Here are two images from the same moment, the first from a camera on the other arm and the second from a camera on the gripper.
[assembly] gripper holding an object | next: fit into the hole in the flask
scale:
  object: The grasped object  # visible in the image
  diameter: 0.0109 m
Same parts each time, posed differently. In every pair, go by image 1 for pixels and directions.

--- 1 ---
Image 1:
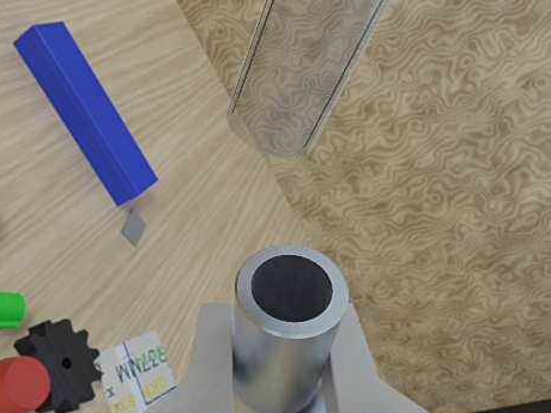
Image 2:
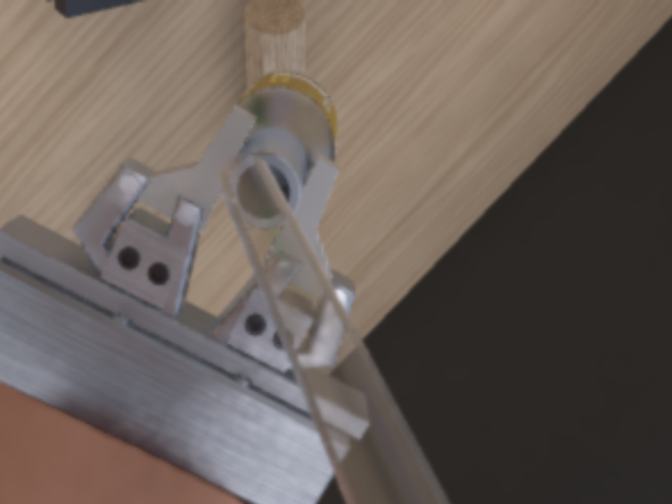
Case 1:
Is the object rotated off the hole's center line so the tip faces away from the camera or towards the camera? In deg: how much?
Towards, 4 deg
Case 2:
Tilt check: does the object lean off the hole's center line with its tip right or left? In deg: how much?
Left, 16 deg
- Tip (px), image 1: [270, 125]
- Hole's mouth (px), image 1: [291, 287]
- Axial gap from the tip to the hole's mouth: 25.0 mm

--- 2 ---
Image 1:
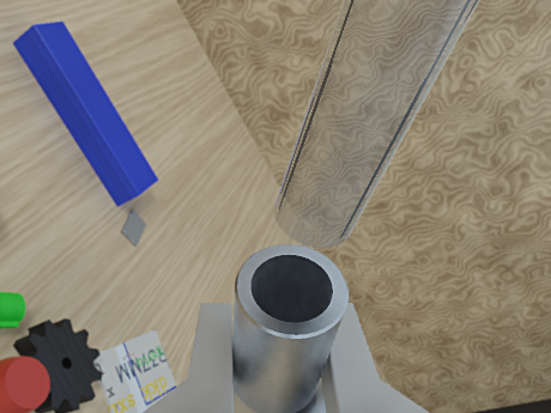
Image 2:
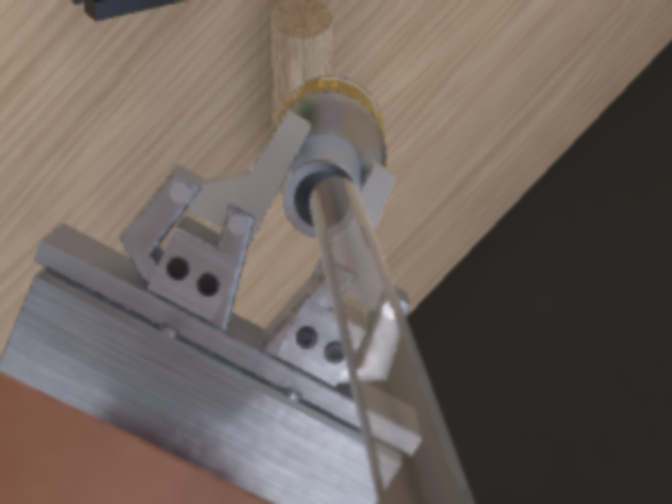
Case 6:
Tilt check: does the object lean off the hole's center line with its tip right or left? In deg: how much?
Left, 8 deg
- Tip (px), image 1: [313, 215]
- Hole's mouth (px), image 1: [291, 287]
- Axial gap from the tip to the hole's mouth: 12.0 mm
